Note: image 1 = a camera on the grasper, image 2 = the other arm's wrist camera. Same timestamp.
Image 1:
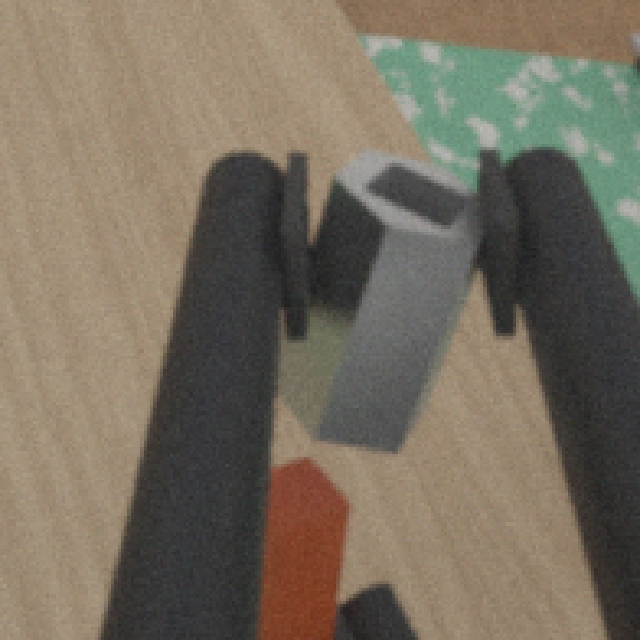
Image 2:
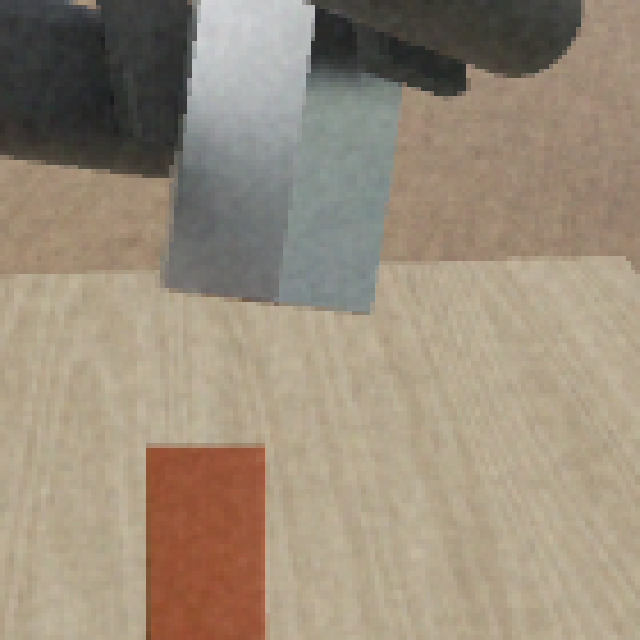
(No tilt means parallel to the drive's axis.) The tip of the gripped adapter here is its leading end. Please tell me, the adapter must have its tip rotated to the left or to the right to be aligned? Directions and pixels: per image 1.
To the right.

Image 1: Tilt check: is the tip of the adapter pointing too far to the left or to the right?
left

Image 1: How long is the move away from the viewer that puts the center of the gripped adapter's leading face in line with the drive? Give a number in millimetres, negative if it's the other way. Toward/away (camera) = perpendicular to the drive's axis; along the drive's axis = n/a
-2.0

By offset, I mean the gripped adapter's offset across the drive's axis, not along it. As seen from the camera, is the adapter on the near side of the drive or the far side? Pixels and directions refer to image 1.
far

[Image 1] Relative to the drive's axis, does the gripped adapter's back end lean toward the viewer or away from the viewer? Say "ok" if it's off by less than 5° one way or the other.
ok

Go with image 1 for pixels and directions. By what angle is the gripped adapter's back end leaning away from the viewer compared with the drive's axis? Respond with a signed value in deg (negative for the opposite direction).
-2

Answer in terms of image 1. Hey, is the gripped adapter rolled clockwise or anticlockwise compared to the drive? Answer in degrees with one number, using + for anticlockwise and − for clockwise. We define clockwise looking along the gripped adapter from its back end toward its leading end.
33

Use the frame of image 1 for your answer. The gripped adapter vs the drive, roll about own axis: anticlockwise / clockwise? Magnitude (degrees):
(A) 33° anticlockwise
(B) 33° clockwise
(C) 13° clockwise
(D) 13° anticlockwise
A
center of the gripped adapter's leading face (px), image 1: (346, 397)
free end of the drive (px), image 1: (296, 492)
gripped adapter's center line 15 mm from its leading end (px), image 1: (385, 286)
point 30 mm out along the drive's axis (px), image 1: (325, 257)
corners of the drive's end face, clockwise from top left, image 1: (240, 478), (309, 455), (353, 506), (282, 533)
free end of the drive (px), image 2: (204, 446)
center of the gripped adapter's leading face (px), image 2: (260, 302)
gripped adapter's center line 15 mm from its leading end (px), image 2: (284, 118)
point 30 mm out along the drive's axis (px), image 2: (203, 87)
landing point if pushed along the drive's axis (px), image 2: (261, 446)
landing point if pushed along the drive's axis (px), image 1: (334, 486)
